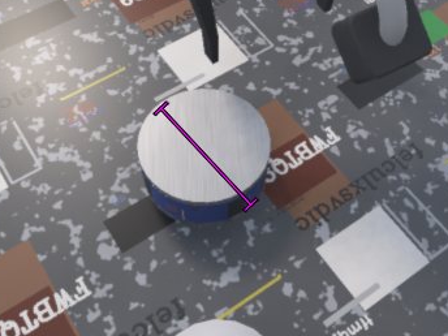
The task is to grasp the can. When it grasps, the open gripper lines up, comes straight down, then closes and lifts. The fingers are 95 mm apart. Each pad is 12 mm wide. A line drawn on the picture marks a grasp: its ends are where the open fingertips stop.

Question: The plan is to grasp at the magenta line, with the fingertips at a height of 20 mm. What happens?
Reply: It's held firmly, and lifts cleanly.
